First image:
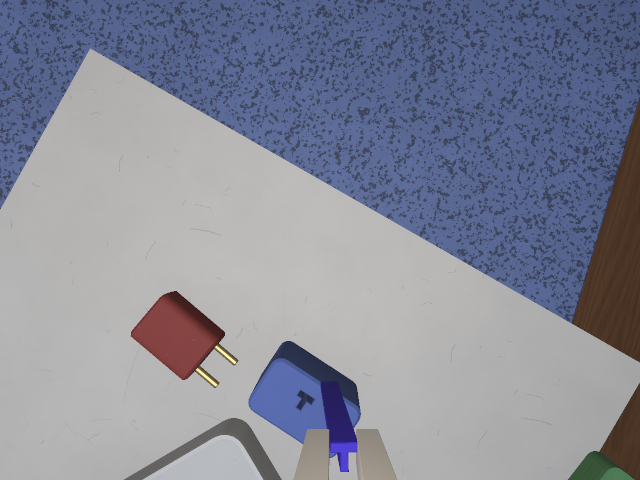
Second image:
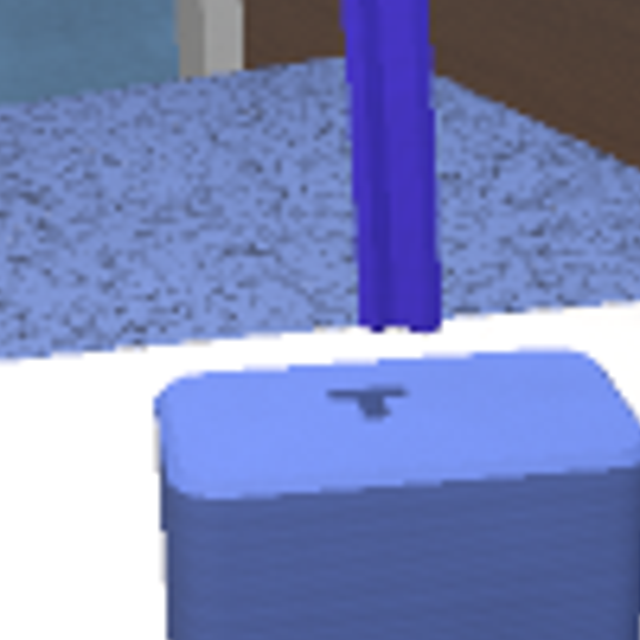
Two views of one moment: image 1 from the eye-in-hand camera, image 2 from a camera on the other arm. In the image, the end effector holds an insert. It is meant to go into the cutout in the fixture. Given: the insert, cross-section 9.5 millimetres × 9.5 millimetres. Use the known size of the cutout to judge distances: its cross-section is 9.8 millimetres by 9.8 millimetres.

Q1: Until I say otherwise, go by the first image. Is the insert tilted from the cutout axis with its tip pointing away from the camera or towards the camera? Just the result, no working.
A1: away

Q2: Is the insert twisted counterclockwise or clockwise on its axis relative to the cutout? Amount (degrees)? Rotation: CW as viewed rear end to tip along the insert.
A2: counterclockwise, 33 degrees

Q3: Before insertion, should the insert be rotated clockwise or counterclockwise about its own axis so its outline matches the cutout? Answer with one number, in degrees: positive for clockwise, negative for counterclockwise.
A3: +33

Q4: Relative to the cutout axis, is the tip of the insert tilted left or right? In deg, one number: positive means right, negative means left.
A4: -3

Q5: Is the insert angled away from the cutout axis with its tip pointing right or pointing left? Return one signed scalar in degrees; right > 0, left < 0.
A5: -3

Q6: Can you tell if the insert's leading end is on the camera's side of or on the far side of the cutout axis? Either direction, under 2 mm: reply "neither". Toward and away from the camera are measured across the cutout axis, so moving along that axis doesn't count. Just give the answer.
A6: camera's side

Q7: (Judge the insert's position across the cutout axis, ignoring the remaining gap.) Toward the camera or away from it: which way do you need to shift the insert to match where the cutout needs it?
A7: Away
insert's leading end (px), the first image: (328, 389)
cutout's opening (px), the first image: (303, 402)
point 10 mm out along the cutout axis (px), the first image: (301, 409)
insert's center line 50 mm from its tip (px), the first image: (335, 420)
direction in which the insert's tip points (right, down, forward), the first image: [-0.07, 0.12, 0.99]
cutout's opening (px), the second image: (372, 400)
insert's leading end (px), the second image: (410, 328)
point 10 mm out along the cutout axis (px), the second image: (371, 327)
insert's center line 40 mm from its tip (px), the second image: (396, 29)
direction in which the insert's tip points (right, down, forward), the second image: [0.08, 0.95, 0.31]
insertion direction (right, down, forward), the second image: [0.06, 0.89, 0.45]
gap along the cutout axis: 3.4 mm
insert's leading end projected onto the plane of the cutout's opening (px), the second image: (410, 351)
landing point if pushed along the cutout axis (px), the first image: (328, 387)
